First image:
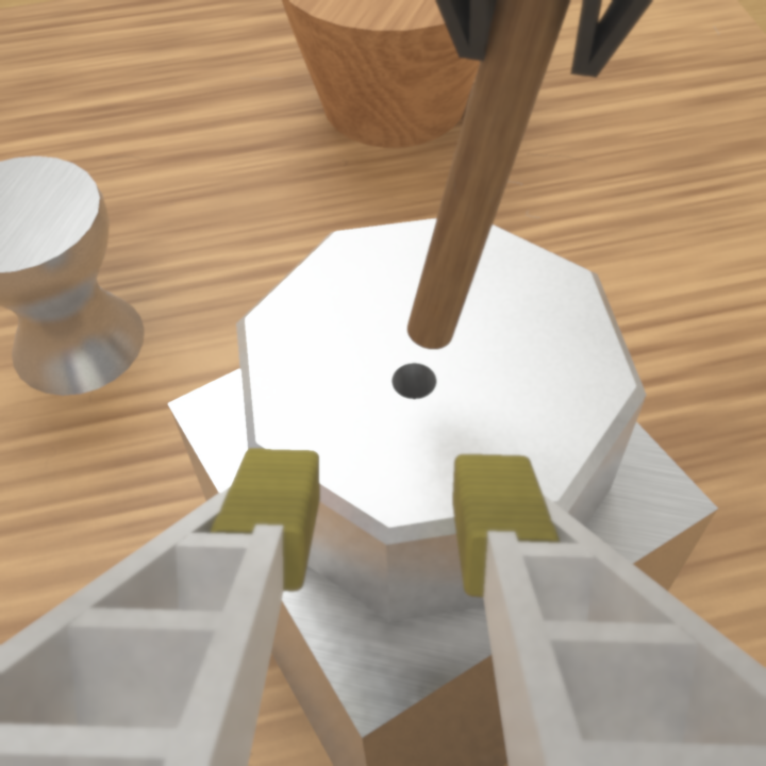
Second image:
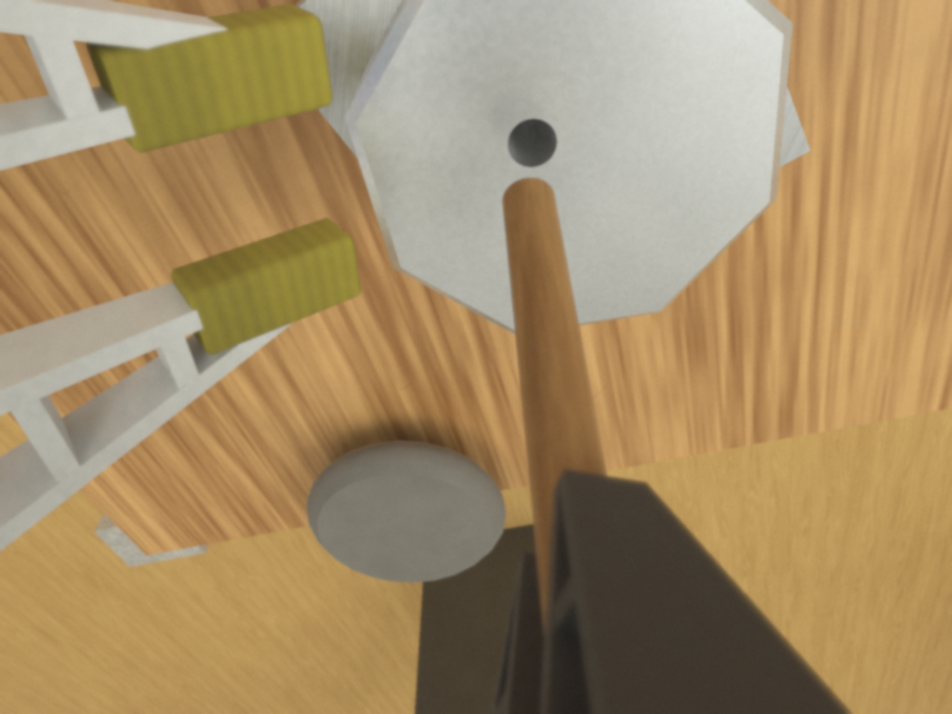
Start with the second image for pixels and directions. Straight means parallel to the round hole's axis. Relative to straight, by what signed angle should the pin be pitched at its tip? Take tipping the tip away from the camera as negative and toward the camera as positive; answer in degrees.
-10°
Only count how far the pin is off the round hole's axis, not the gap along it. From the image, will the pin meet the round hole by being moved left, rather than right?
No
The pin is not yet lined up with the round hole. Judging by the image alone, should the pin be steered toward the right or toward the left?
Toward the right
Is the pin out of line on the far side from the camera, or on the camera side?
On the far side from the camera, 1.8 mm.
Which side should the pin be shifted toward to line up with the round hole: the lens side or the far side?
the lens side
